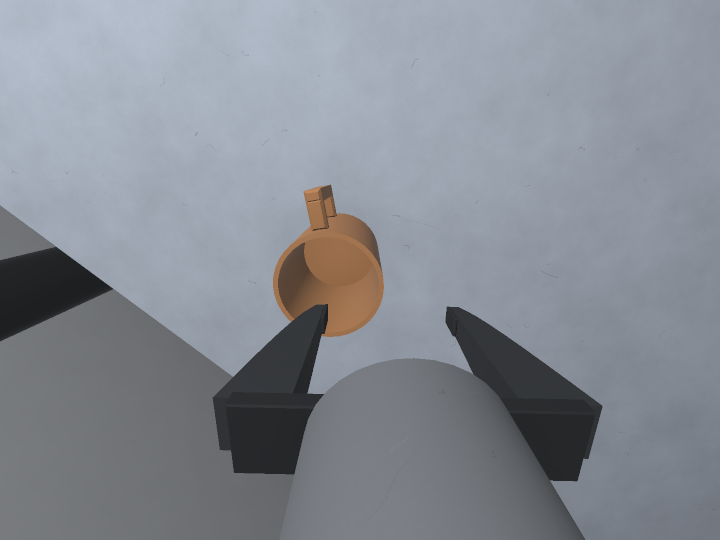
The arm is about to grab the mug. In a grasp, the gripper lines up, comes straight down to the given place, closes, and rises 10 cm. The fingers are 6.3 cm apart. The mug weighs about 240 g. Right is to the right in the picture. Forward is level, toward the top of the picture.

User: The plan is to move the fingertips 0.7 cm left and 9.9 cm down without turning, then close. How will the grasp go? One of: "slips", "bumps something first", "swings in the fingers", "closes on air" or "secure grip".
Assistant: secure grip

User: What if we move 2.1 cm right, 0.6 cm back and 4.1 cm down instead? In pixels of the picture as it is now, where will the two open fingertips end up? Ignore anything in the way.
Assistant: [367, 294] and [463, 296]

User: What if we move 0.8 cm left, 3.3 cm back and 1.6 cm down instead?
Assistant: [320, 350] and [423, 352]

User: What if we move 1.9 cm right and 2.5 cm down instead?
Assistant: [363, 295] and [467, 296]

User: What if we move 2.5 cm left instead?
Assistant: [282, 311] and [399, 313]

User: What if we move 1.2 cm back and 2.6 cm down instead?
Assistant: [333, 311] and [434, 313]

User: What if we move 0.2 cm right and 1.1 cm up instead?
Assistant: [329, 321] and [455, 323]

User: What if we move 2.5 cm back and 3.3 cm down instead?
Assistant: [334, 326] and [430, 328]

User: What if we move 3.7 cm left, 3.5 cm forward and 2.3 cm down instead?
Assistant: [267, 238] and [376, 240]
